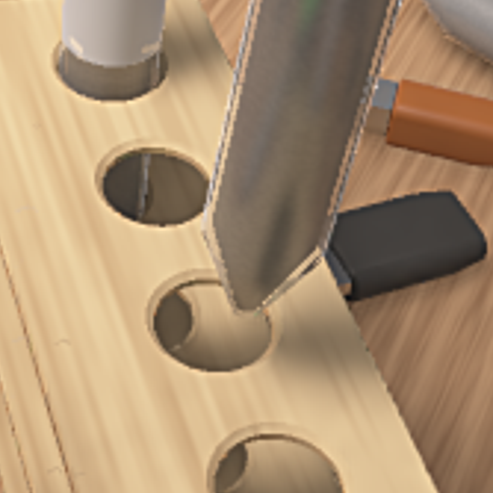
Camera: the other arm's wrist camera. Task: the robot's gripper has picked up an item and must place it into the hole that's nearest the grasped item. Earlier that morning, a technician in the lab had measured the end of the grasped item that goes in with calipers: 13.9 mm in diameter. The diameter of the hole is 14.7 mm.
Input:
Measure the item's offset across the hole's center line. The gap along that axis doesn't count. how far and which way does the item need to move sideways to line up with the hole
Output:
3.4 mm left
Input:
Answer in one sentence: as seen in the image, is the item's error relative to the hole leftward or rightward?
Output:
Its error is rightward.
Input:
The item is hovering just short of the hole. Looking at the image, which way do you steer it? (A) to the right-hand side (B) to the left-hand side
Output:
B
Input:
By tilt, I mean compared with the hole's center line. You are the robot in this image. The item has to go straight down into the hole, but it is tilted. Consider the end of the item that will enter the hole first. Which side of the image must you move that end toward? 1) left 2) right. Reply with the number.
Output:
2
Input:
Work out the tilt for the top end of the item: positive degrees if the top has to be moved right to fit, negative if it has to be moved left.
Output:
-3°
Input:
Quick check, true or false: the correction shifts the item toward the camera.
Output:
False
